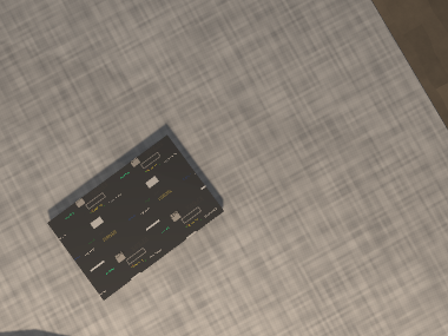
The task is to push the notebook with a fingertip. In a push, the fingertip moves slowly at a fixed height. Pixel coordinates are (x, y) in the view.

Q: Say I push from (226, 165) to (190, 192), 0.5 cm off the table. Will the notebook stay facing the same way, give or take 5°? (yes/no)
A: yes
